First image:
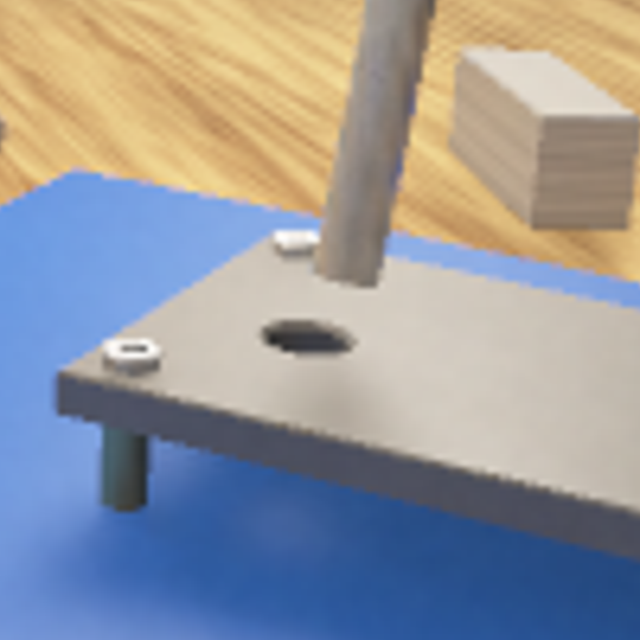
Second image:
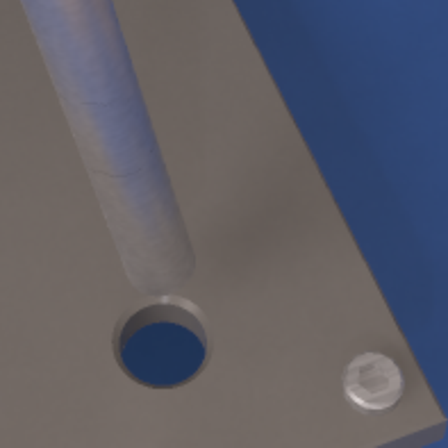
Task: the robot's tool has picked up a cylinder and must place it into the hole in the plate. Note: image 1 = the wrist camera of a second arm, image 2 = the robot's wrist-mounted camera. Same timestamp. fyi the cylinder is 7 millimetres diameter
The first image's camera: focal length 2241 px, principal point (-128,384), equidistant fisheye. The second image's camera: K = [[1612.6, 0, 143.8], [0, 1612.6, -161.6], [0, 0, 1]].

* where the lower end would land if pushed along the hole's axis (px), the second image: (162,302)
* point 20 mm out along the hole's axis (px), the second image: (158,237)
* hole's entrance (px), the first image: (308,337)

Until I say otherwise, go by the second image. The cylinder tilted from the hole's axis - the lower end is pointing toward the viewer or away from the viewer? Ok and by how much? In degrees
toward, 1.2°
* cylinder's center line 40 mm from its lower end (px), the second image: (72,14)
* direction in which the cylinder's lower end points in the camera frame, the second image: [0.19, 0.70, 0.69]
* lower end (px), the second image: (161,264)
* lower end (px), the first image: (345,277)
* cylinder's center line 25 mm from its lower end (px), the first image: (394,35)

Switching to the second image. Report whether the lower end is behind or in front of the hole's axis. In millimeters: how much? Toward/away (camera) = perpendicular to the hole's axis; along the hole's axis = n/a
behind, 4.2 mm
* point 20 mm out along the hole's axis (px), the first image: (324,151)
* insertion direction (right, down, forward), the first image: [-0.01, 0.93, 0.37]
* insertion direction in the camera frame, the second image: [0.03, 0.70, 0.71]
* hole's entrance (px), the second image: (162,340)
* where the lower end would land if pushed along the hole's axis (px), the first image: (338,349)
